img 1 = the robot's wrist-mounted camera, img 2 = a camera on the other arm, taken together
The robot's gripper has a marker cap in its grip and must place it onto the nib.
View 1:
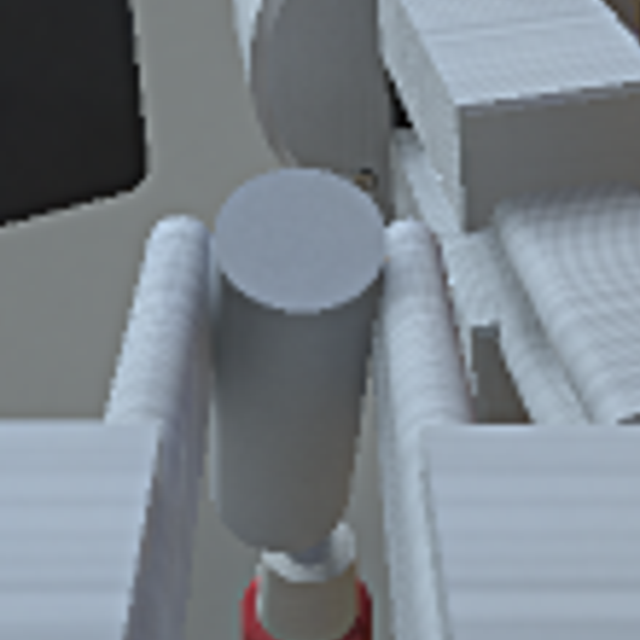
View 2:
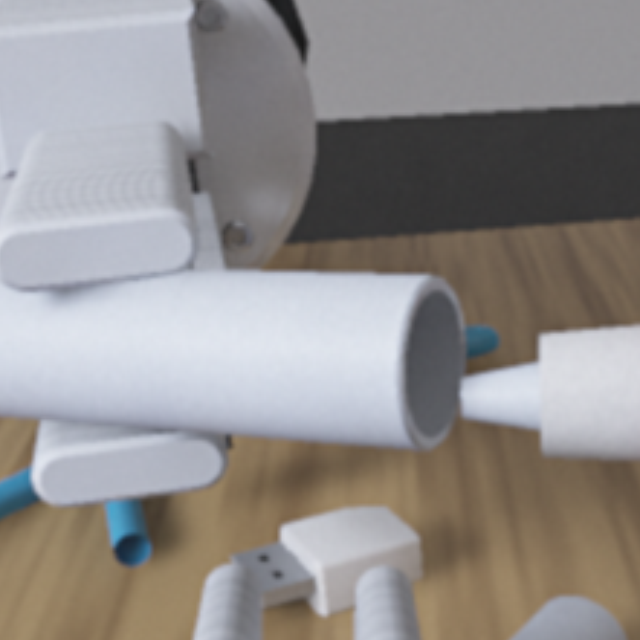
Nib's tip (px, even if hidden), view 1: (310, 503)
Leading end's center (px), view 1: (281, 489)
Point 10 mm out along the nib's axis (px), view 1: (312, 432)
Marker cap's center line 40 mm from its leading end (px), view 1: (298, 271)
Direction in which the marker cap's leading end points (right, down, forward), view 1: [-0.09, 0.63, 0.77]
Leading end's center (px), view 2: (435, 364)
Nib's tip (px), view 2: (463, 398)
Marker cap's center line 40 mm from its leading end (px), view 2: (33, 342)
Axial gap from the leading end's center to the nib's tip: 0.0021 m
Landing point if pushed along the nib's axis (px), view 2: (461, 363)
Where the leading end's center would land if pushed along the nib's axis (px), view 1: (281, 504)

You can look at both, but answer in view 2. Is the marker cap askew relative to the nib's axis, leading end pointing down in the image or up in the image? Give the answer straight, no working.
Down

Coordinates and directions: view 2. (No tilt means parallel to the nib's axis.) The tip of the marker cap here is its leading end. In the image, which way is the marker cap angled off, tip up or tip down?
Tip down

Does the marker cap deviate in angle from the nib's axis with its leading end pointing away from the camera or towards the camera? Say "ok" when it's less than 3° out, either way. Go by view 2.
Towards

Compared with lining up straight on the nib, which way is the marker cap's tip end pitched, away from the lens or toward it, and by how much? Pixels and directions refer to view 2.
Toward the lens, 17°

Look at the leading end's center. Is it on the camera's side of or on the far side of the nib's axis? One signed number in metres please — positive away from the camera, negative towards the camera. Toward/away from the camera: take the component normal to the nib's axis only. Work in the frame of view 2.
-0.0010

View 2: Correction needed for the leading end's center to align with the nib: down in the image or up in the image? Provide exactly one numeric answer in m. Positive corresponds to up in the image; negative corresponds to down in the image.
-0.0028

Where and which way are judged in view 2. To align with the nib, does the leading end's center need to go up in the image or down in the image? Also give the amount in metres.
Down, 0.0028 m

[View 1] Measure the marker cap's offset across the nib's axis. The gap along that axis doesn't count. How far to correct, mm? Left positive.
-2.9 mm

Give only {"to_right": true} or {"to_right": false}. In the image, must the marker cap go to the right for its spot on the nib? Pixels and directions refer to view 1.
{"to_right": true}
